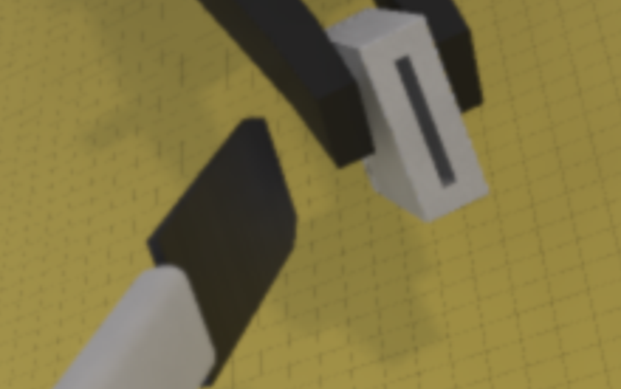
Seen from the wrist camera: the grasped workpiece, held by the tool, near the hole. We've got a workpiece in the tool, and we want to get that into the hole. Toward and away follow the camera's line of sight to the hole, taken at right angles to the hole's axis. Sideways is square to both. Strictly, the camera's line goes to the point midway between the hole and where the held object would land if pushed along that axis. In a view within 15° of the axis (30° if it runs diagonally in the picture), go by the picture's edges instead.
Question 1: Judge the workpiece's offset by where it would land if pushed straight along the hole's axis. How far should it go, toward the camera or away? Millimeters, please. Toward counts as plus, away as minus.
-24.4 mm
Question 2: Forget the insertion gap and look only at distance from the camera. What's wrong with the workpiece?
Too close to the camera.
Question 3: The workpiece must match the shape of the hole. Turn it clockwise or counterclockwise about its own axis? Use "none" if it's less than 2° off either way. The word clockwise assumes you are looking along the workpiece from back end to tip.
counterclockwise
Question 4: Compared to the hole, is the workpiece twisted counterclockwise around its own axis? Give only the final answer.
no
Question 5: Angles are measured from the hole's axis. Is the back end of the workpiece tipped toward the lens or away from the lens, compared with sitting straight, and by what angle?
Toward the lens, 16°
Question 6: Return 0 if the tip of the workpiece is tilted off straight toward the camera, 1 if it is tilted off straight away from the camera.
1
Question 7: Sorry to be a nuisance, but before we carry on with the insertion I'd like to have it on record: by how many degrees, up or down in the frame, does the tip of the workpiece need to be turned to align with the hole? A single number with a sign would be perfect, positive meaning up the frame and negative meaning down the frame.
-23°
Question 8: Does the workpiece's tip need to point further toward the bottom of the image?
Yes
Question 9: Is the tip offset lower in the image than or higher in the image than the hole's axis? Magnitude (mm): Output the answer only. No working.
lower, 20.4 mm
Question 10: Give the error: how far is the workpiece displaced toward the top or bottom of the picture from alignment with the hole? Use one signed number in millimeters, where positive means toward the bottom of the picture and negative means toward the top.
+20.4 mm
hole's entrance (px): (426, 122)
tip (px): (279, 168)
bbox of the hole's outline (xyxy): [393, 54, 457, 188]
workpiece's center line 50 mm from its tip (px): (203, 281)
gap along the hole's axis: 11.7 mm
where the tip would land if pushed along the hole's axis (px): (268, 160)
